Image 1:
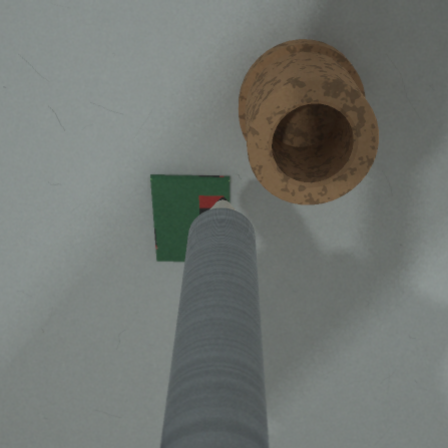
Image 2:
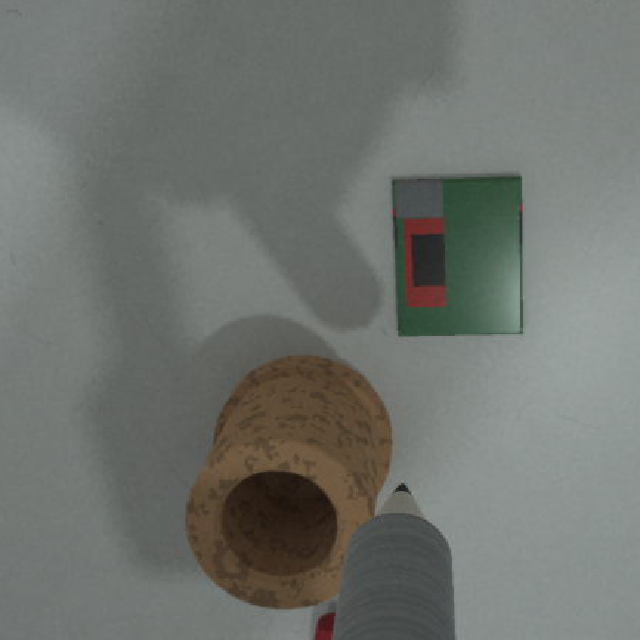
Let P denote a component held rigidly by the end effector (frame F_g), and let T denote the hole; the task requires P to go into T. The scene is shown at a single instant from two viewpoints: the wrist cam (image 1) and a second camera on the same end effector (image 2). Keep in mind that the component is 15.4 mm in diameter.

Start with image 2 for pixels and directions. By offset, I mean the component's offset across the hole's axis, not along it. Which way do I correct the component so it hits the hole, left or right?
left
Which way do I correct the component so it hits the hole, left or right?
left
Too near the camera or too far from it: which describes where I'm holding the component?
Too near the camera.
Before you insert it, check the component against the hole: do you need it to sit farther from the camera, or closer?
Farther
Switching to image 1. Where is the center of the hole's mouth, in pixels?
(313, 146)
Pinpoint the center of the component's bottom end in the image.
(223, 199)
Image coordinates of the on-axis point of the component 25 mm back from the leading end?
(221, 250)
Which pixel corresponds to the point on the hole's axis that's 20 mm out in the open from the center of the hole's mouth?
(323, 178)
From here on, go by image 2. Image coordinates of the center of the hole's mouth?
(278, 527)
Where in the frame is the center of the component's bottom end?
(402, 487)
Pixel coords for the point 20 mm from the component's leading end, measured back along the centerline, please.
(398, 562)
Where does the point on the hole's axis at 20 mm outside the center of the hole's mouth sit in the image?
(255, 602)
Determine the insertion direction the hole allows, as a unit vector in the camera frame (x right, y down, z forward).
[0.05, -0.20, 0.98]
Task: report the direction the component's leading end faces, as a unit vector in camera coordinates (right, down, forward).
[0.05, -0.20, 0.98]
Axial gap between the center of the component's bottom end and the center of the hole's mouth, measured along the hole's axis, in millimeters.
7 mm
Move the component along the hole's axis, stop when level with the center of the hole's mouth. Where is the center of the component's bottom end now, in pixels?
(403, 465)
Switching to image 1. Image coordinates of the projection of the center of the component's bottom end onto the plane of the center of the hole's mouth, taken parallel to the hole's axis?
(223, 187)
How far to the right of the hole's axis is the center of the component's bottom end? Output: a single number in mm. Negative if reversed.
-25
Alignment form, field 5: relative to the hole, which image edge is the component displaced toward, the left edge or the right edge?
Left edge
